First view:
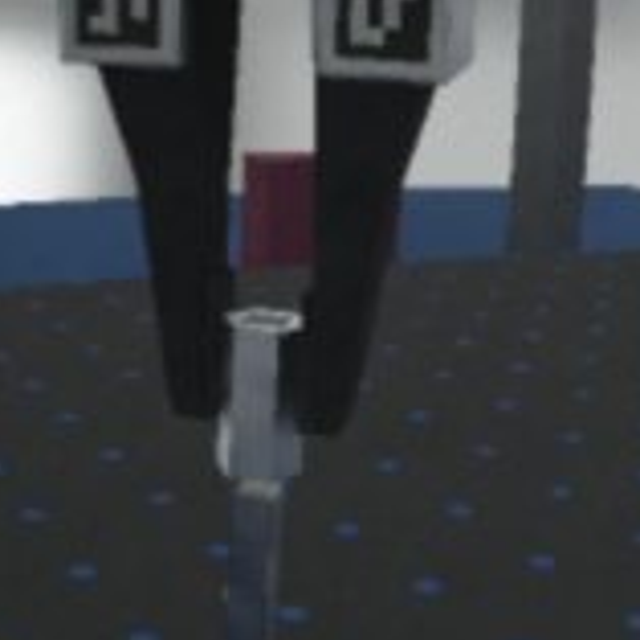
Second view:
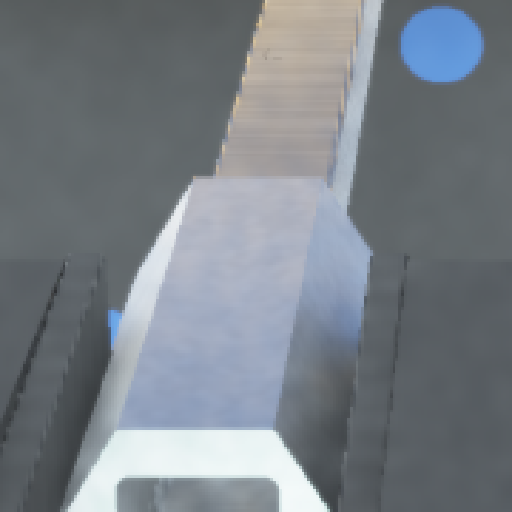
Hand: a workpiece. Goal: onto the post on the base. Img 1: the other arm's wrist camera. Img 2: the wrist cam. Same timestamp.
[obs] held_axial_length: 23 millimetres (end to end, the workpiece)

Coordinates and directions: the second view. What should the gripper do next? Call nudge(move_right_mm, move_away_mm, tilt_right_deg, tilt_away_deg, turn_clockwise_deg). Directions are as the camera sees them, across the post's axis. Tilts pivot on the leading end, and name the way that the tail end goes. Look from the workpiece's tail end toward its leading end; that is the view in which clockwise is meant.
nudge(0.1, 0.0, 0, 0, 0)
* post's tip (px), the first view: (258, 485)
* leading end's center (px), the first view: (258, 469)
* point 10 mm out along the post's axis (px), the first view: (262, 421)
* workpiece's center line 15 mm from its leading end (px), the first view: (264, 371)
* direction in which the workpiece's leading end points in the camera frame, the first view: [-0.01, 0.95, 0.30]
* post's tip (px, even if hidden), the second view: (269, 249)
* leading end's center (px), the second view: (262, 274)
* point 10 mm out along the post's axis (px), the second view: (246, 352)
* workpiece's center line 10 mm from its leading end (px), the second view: (237, 381)
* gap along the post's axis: 2.6 mm
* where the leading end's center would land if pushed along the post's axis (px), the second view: (268, 250)
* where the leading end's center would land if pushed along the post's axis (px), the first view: (257, 485)
